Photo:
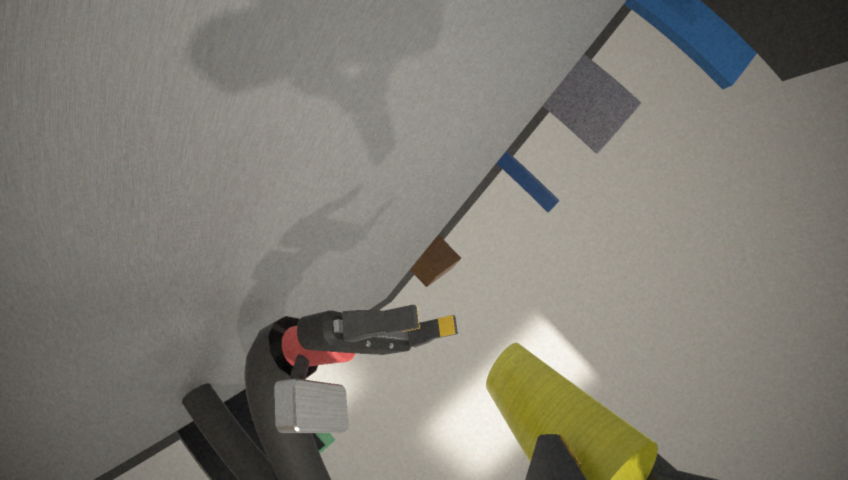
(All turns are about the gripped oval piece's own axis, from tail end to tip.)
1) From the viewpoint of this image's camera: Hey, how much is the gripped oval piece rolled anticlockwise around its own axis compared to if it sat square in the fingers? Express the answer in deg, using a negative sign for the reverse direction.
-25
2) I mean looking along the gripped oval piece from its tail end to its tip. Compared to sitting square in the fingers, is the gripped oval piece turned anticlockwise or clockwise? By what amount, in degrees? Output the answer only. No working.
Clockwise, 25°
